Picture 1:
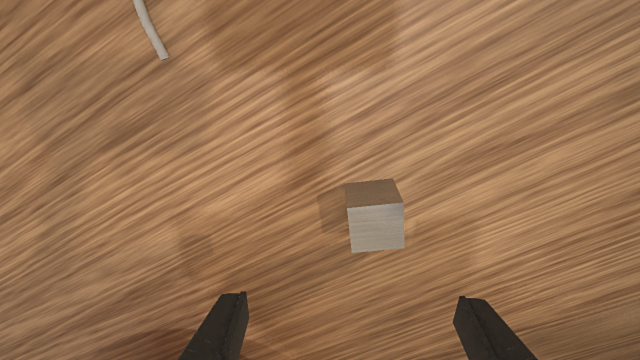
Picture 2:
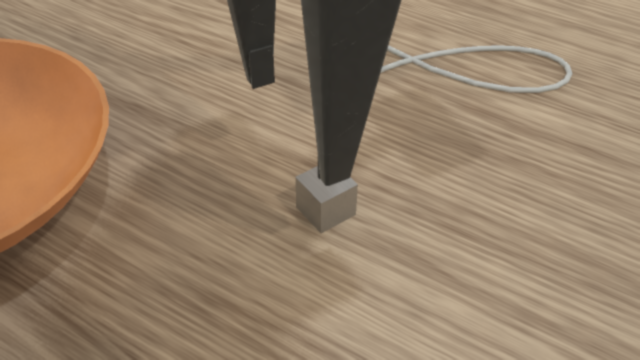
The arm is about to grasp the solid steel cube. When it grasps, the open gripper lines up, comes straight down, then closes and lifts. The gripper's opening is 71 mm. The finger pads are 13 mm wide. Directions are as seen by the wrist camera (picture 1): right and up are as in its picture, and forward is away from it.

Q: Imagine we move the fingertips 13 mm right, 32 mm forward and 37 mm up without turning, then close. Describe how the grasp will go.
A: It's held firmly, and lifts cleanly.
